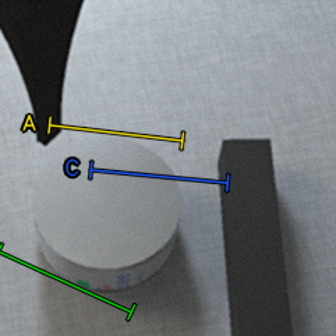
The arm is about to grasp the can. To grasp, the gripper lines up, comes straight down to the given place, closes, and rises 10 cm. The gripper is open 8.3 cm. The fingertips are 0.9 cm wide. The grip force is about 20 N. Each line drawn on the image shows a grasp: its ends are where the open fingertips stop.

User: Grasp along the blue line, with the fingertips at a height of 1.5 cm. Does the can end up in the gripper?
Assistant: No
